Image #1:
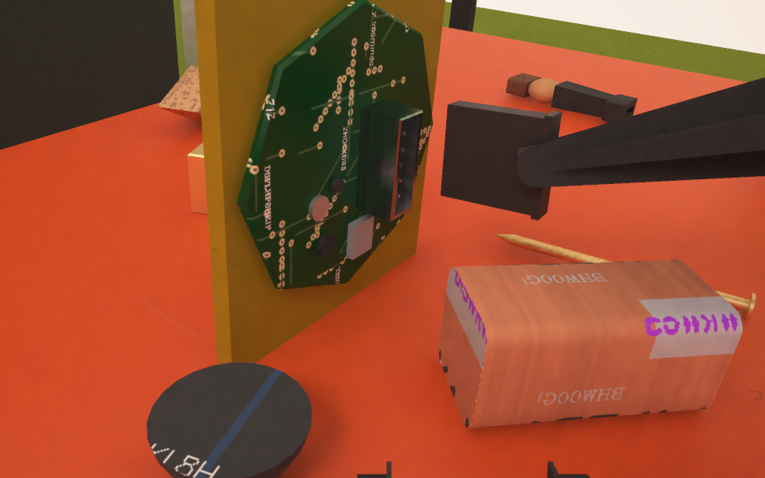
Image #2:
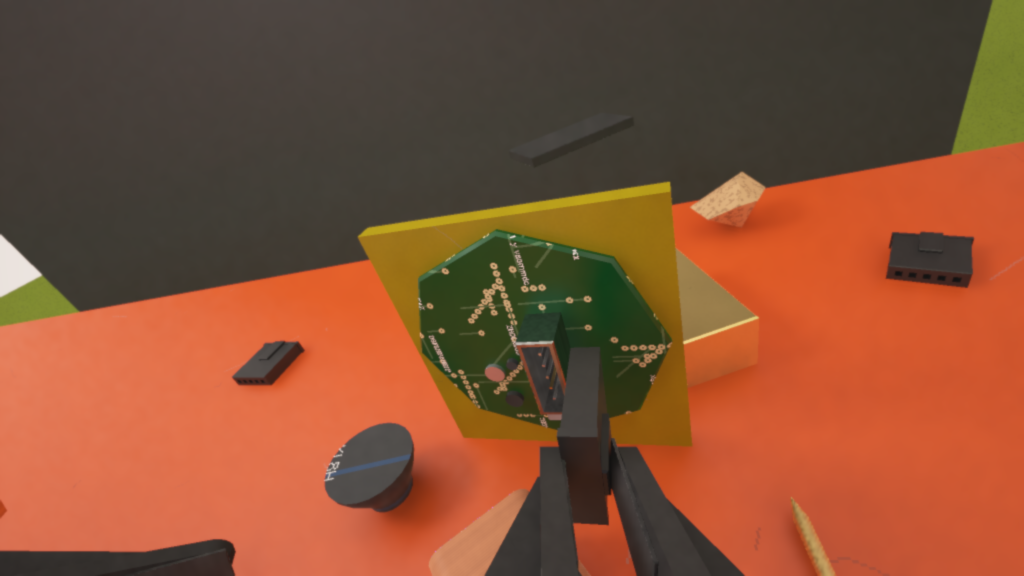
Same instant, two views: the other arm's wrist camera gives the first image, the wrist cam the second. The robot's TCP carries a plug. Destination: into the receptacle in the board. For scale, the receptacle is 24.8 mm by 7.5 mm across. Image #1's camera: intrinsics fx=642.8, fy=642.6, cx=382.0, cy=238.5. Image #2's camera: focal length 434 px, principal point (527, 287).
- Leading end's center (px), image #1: (449, 148)
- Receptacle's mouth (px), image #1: (407, 167)
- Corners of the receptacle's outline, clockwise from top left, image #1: (403, 123), (420, 116), (410, 207), (394, 216)
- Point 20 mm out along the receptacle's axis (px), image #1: (477, 191)
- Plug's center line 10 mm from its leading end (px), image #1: (484, 155)
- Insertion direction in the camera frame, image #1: [-0.81, -0.34, 0.48]
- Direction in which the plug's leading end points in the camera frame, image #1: [-0.86, -0.23, 0.46]
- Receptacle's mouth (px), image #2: (546, 381)
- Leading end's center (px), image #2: (590, 386)
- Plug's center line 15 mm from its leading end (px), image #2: (587, 434)
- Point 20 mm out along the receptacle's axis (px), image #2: (529, 447)
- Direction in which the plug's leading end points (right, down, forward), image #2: [0.17, -0.50, 0.85]
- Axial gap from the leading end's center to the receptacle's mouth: 4.3 mm
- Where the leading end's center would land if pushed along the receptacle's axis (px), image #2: (592, 373)
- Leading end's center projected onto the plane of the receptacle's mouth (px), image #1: (435, 144)

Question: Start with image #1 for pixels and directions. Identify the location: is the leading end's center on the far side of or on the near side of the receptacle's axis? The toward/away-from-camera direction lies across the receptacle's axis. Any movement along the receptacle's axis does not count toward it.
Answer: Far side

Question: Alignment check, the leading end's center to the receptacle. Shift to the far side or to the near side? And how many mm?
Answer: 10.5 mm to the near side

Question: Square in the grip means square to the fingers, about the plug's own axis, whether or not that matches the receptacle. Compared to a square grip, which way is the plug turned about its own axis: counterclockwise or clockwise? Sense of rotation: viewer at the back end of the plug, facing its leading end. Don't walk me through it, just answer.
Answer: Counterclockwise

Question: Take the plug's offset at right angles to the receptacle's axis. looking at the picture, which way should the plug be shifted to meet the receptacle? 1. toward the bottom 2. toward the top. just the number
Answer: 1

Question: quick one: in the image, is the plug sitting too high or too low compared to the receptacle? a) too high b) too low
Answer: a

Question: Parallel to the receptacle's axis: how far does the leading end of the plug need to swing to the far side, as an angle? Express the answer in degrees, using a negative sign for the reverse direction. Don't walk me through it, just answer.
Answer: 2

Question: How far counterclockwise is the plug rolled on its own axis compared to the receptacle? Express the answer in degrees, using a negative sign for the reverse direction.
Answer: -4

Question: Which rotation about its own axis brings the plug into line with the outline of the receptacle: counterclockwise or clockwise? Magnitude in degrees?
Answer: 4 degrees counterclockwise

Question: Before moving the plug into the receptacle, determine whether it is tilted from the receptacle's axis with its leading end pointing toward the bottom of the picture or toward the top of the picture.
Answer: Down

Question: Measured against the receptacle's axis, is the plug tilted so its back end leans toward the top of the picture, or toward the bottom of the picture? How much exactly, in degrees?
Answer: 6 degrees up

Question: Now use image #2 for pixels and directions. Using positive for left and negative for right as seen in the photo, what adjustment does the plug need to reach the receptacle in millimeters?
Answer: +11.1 mm
